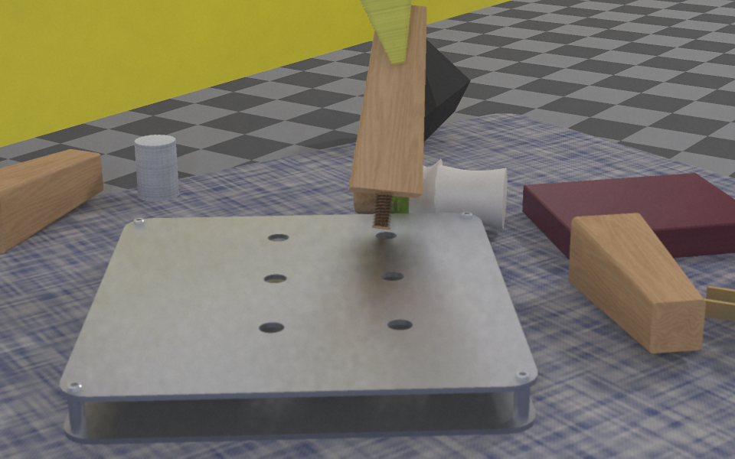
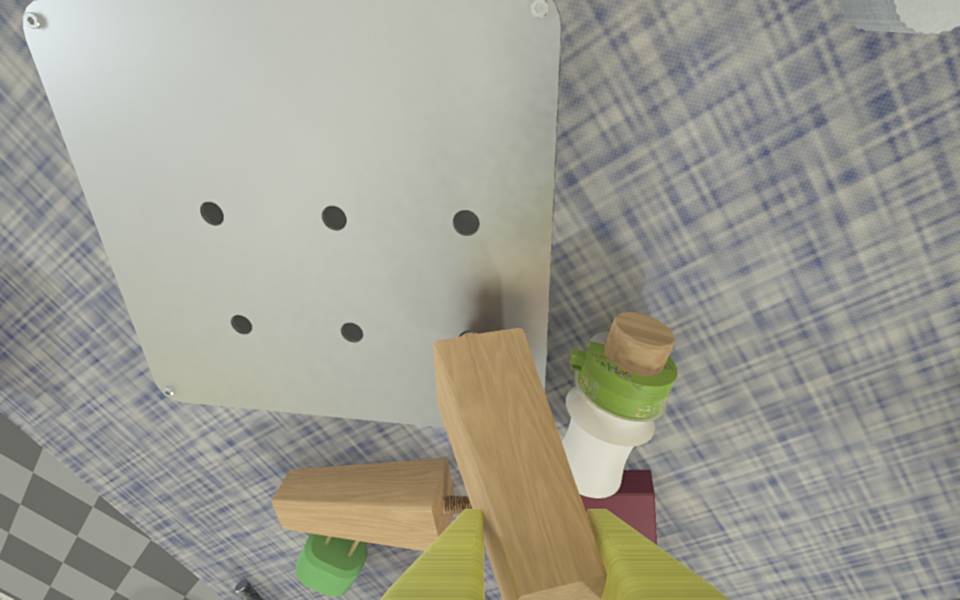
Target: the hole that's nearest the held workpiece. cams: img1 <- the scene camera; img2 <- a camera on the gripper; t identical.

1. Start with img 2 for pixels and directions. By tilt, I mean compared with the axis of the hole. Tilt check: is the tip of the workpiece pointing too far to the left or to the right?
left

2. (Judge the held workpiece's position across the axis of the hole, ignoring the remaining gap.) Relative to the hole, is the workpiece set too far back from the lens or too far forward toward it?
Too far forward toward the lens, 2.1 mm.

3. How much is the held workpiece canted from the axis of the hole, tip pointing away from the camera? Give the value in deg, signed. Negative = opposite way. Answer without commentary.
0

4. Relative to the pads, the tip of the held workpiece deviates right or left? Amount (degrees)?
left, 13 deg
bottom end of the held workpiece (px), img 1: [381, 228]
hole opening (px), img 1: [386, 235]
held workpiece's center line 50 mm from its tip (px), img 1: [392, 106]
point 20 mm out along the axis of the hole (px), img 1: [386, 188]
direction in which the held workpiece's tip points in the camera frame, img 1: [-0.10, 0.99, -0.04]
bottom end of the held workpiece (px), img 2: [470, 340]
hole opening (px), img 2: [470, 341]
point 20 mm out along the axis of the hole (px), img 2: [459, 374]
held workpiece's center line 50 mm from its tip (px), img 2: [508, 455]
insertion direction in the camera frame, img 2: [0.16, -0.46, 0.87]
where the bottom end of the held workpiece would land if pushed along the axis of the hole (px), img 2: [471, 336]
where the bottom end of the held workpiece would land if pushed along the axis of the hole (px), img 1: [381, 235]

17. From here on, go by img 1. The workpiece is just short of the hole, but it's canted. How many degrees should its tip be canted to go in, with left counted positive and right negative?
-6°
